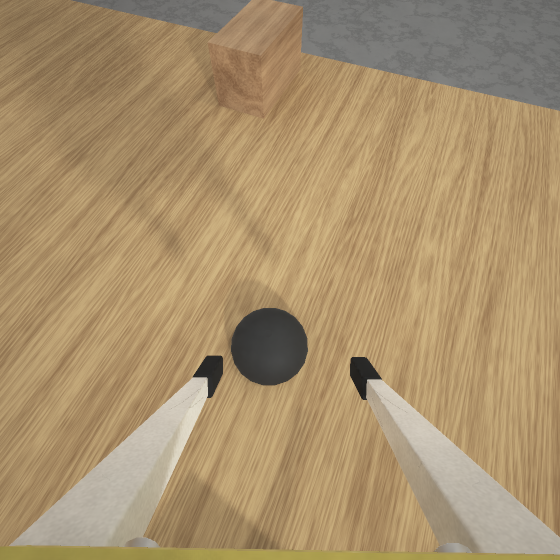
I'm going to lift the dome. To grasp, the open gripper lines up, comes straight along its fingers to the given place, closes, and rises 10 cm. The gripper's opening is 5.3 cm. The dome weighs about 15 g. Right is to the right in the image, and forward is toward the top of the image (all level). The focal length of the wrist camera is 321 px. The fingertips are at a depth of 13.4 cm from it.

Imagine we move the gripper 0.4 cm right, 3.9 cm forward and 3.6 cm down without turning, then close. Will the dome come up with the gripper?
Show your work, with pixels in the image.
Open fingertips: (245, 311) and (337, 312)
Their height above the table: 1.9 cm
Way in: clear.
The fingers overlap it by 0.5 cm from their tips.
They only catch its edge, so the first finger pushes it aside.
Answer: No.

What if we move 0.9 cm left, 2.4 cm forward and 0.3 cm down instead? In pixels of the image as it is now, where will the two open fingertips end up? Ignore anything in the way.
(209, 314) and (324, 315)

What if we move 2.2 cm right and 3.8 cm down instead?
(277, 382) and (379, 383)
